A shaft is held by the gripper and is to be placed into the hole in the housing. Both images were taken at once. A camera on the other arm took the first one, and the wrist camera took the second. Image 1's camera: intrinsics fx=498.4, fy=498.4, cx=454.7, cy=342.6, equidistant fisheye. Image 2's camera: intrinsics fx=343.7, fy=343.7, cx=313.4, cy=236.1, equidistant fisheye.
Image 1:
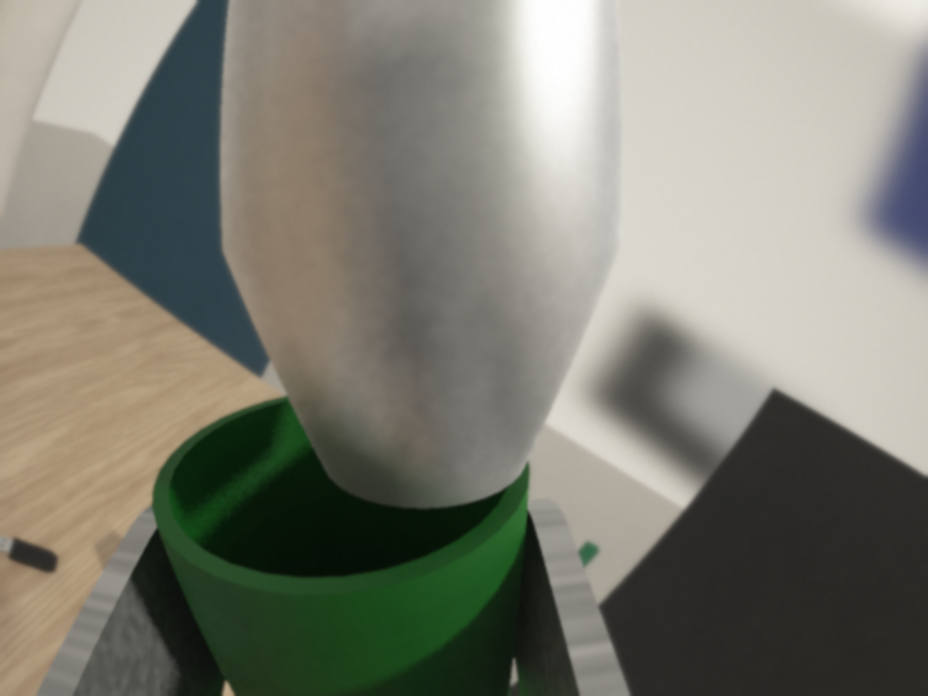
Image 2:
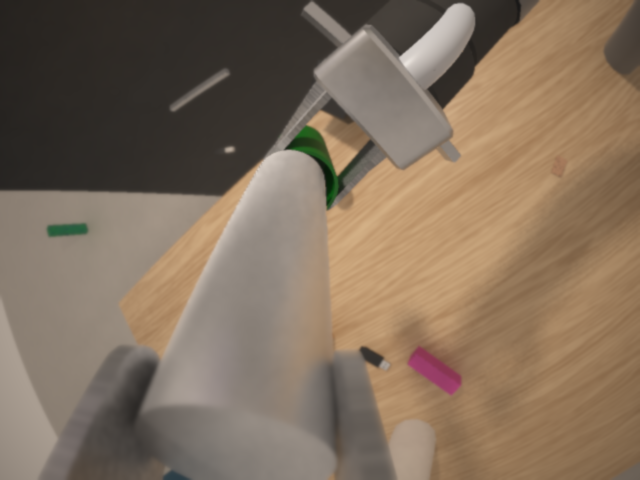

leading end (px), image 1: [424, 453]
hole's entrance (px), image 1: [336, 458]
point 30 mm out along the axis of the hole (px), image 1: [311, 85]
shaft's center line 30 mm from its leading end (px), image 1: [422, 50]
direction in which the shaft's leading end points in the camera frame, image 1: [0.00, 0.97, 0.25]
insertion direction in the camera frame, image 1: [0.01, 0.96, 0.30]
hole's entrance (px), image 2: [301, 186]
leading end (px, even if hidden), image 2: [292, 171]
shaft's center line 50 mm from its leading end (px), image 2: [280, 223]
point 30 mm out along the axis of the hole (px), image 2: [301, 212]
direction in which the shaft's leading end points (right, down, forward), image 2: [0.01, -0.47, 0.88]
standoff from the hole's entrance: 2 mm
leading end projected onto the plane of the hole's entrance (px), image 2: [292, 170]
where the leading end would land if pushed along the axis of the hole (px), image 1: [425, 473]

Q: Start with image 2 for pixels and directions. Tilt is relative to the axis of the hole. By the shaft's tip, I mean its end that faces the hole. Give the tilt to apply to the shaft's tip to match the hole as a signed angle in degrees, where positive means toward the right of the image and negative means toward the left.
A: -2.7°

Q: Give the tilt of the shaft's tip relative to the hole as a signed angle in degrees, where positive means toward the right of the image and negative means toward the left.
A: +2.7°

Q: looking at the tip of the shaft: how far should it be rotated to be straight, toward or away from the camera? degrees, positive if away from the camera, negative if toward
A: +1.5°

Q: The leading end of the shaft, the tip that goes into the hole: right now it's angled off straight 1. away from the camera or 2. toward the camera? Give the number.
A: 2

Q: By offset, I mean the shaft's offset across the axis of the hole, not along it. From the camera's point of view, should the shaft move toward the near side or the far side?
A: Toward the far side.

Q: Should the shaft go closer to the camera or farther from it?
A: Farther

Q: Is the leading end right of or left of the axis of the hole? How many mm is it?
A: left, 4 mm
